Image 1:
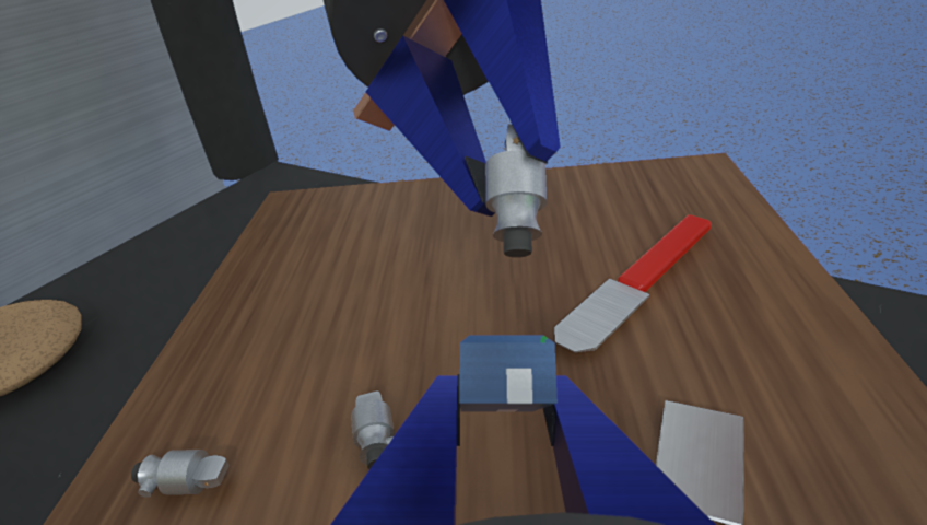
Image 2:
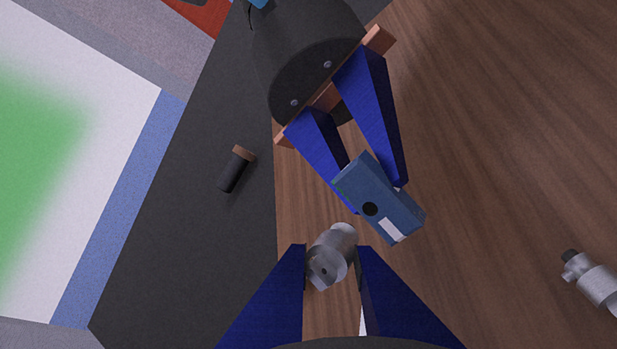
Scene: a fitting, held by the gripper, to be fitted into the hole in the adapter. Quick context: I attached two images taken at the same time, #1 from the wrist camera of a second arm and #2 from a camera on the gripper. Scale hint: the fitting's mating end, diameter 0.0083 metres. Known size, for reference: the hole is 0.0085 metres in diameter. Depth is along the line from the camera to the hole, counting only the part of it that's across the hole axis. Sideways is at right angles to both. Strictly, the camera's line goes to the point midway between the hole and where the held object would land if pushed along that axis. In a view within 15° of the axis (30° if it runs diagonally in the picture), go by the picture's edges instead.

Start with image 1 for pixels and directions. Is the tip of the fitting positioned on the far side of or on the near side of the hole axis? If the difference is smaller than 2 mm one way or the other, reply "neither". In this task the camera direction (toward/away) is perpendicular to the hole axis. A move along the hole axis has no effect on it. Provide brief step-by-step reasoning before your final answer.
Image 1: tip at (517, 253), hole at (512, 348)
Image 2: tip at (347, 230), hole at (369, 209)
Let g be the gap along the axis, d the offset away from image 1's camera, and s the offset to the right in image 1
s ≈ 2.2 mm
In image 1 it looks 27.0 mm out along the axis: 0.99 g - 0.15 d = 27.0
In image 2 it looks -3.8 mm across the axis (right is positive): 0.91 d - 0.41 s = -3.8
Solving: g = 26.8 mm, d = -3.2 mm
So: Near side
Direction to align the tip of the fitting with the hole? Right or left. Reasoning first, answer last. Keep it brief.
Tip at (517, 253), hole at (512, 348)
Gap along the axis ≈ 26.8 mm
Pushed straight in, it lands at (520, 346)
Its miss has a component of 7.8 px right
Scale that way ≈ 3.64 px/mm
Offset = 7.8 / 3.64 = 2.1 mm
So: Left
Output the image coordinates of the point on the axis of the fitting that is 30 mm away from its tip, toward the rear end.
(515, 159)
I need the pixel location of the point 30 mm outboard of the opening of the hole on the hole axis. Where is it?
(510, 246)
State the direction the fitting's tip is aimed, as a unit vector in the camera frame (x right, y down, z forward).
[0.00, 0.96, -0.30]
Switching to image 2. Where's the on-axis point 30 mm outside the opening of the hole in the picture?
(353, 237)
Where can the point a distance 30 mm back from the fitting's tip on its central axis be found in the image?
(324, 266)
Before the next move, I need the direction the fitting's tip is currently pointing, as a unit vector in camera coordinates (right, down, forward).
[0.39, -0.35, 0.85]
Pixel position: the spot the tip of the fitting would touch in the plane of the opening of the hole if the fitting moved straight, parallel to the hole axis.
(363, 206)
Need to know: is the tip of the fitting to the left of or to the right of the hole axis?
Left
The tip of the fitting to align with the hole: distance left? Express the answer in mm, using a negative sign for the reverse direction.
-3.8
